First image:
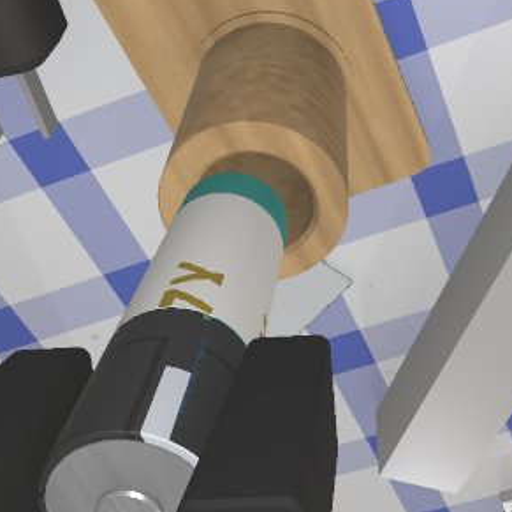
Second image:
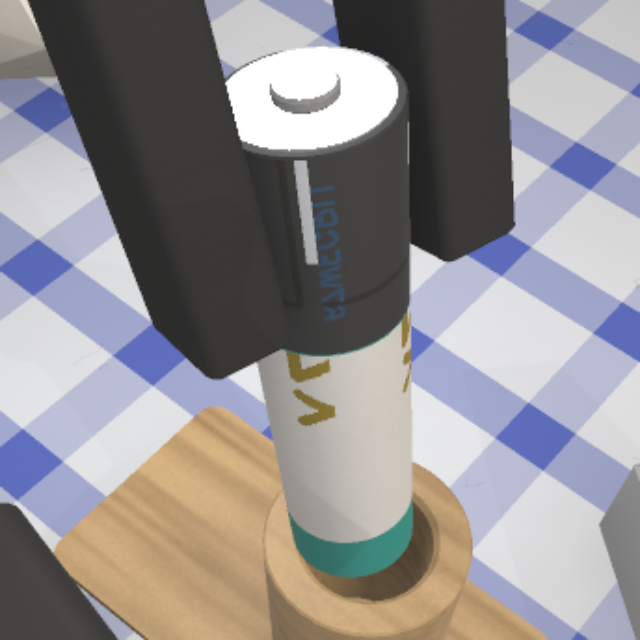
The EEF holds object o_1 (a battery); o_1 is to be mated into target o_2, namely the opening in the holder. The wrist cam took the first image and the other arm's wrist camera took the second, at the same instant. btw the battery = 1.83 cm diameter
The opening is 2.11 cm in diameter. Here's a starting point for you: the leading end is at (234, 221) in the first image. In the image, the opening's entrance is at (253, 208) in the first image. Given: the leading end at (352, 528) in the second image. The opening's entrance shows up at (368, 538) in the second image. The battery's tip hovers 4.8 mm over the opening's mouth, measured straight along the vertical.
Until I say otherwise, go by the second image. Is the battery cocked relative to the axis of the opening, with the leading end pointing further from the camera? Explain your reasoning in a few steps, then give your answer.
If it were straight, the battery would be seen about 30° from end-on
It's seen about 37° from end-on
Its rear end leans 37 - 30 = 7° further from the camera, so its leading end points nearer to the camera
Answer: No
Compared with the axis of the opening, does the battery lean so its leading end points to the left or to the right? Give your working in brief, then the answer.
Leading end at (352, 528)
50 mm back along its center line: (321, 242)
If it were straight, that would be at (374, 282)
The difference has a component of 57.7 px to the left
At about 9.76 px/mm, that's 57.7 / 9.76 = 5.9 mm
Its rear end leans asin(5.9 / 50) = 7° that way, so its leading end points to the right
Answer: Right
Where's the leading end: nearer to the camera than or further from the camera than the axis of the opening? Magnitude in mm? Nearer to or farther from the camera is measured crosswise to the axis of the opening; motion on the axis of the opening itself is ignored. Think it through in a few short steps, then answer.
The second image: leading end at (352, 528), opening at (368, 538)
The first image: leading end at (234, 221), opening at (253, 208)
Let g be the gap along the axis, d the offset away from the second image's camera, and s the offset to the right in the second image
s ≈ -2.5 mm
In the second image it looks 1.2 mm out along the axis: 0.49 g + 0.87 d + 0.02 s = 1.2
In the first image it looks 2.8 mm out along the axis: 0.55 g - 0.76 d + 0.33 s = 2.8
Solving: g = 4.8 mm, d = -1.3 mm
Answer: Nearer, 1.3 mm
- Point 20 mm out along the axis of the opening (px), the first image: (242, 279)
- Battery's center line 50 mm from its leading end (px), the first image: (167, 409)
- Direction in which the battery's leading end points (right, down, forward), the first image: [0.02, -0.43, 0.90]
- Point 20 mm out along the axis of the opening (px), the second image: (376, 467)
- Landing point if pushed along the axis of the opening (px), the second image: (351, 543)
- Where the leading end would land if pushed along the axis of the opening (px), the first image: (237, 206)
